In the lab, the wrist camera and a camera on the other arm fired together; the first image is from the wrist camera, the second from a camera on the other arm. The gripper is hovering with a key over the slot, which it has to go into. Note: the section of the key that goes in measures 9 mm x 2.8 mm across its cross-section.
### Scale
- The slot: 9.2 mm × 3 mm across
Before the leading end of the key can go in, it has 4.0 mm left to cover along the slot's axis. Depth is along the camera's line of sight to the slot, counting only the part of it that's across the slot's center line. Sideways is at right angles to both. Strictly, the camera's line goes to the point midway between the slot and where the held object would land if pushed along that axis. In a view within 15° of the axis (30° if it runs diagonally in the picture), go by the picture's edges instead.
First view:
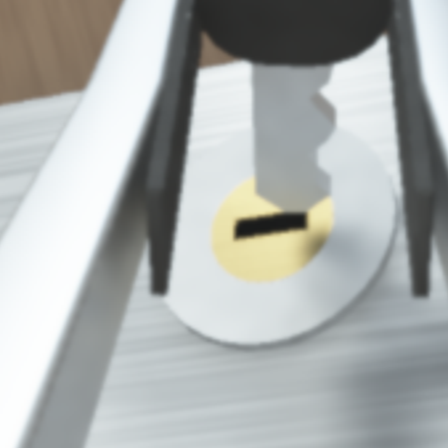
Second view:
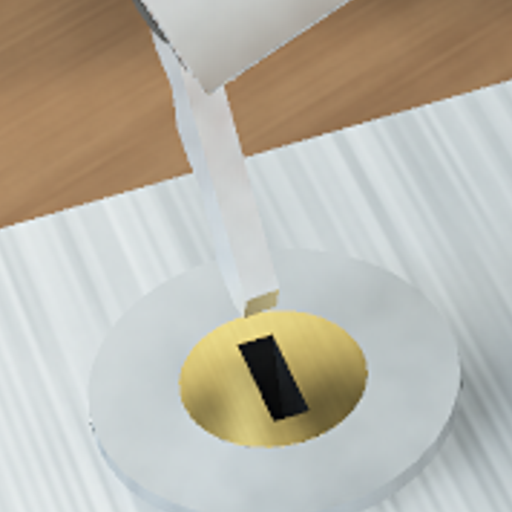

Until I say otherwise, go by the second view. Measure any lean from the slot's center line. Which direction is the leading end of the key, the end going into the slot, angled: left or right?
right
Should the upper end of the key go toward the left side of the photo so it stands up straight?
No
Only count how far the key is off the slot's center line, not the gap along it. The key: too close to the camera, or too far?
Too far
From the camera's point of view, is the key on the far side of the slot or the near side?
The far side
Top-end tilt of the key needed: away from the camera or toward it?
The top end needs tilting 16° toward the camera.
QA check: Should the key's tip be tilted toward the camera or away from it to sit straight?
The tip should be tilted 16° away from the camera.
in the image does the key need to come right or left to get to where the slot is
right
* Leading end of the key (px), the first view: [295, 202]
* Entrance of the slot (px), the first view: [271, 224]
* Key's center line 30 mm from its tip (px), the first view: [294, 13]
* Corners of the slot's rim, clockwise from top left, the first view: [234, 219], [309, 207], [309, 229], [233, 241]
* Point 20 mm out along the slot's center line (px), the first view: [212, 122]
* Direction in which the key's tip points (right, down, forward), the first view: [0.01, 0.78, 0.63]
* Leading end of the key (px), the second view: [255, 305]
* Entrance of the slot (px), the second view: [273, 378]
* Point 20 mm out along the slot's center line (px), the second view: [248, 185]
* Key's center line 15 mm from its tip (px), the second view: [207, 133]
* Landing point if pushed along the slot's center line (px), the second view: [260, 342]
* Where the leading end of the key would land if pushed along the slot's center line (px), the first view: [305, 221]
